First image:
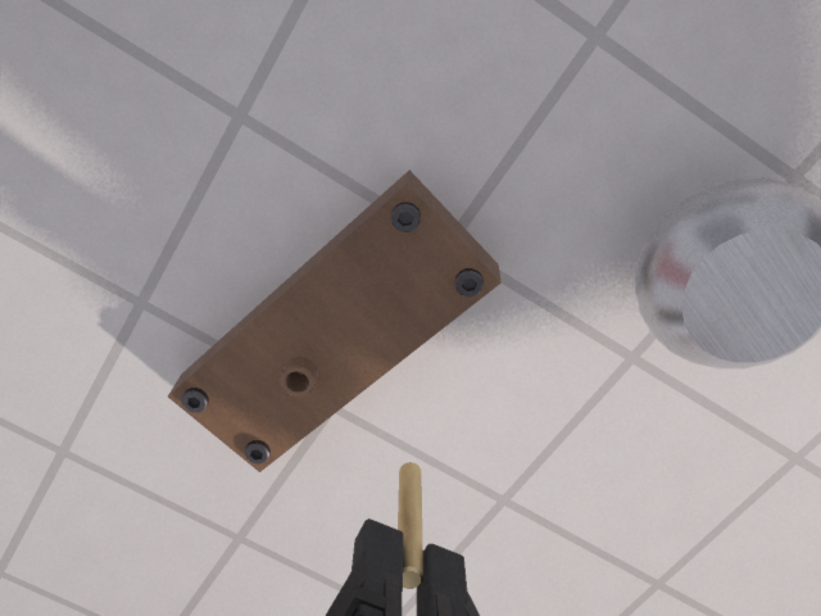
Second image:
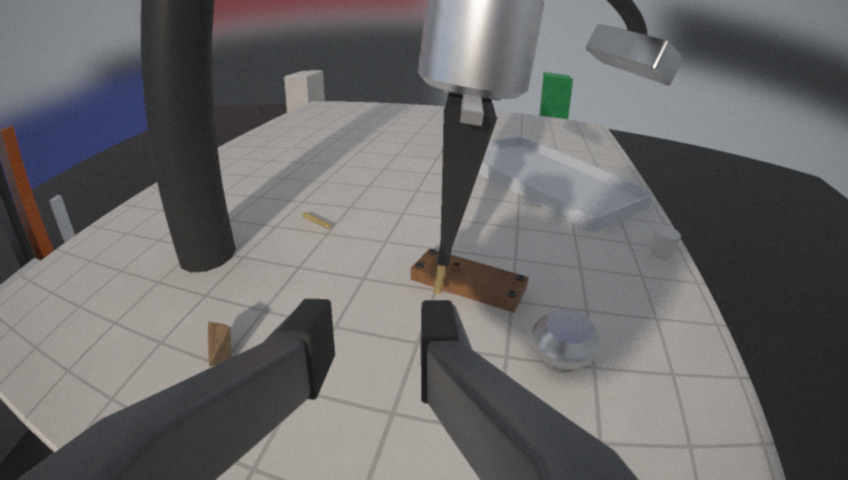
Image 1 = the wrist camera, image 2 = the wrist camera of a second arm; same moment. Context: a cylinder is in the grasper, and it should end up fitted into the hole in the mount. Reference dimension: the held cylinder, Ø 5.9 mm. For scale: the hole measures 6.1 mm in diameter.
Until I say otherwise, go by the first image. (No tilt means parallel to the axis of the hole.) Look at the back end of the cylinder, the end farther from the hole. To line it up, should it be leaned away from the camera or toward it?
Away

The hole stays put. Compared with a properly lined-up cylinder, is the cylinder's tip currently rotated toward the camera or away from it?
The tip is rotated 5.8° away from the camera.

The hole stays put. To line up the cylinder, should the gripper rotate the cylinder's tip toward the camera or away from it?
Rotate the tip 5.8° toward the camera.

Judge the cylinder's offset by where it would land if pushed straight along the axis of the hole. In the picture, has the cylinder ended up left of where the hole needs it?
No

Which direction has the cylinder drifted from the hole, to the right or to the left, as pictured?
It has drifted to the right.

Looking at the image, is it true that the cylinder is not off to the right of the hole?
No

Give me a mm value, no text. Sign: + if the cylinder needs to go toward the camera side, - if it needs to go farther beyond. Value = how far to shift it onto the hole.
20.8
